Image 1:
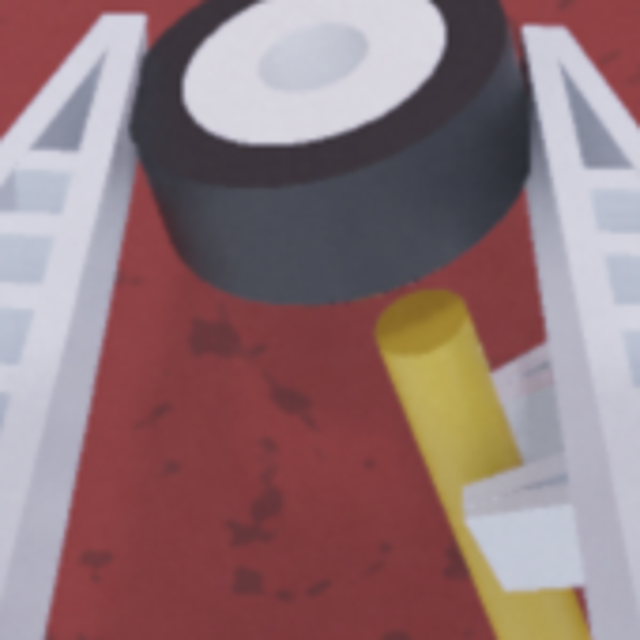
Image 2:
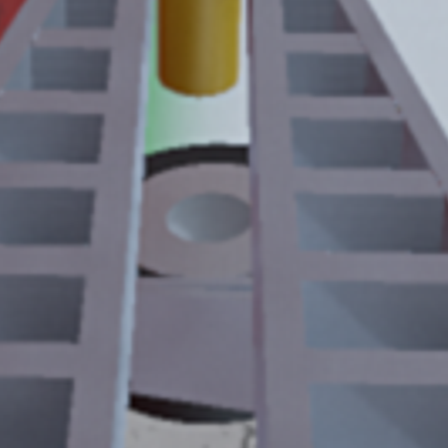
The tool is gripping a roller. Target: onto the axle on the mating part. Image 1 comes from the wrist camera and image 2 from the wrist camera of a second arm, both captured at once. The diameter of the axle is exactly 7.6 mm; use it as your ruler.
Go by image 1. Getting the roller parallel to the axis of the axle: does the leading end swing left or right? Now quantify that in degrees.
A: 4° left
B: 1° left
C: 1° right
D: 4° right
D
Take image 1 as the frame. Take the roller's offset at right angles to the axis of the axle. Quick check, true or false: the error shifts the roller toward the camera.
True
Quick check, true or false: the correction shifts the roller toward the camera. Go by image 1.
False
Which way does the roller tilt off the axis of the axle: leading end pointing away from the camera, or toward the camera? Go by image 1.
Away
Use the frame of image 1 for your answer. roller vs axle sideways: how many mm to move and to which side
0.9 mm, right
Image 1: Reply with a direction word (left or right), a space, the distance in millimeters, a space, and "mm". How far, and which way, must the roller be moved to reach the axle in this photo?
right 0.9 mm
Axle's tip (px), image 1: (420,322)
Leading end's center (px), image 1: (349,175)
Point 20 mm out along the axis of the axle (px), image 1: (340,118)
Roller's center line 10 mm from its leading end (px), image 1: (316,69)
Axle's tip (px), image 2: (198,74)
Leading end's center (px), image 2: (210,217)
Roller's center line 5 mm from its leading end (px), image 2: (212,263)
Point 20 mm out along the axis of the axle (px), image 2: (194,257)
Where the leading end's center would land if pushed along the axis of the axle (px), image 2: (214,70)
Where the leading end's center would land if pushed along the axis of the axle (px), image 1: (413,336)
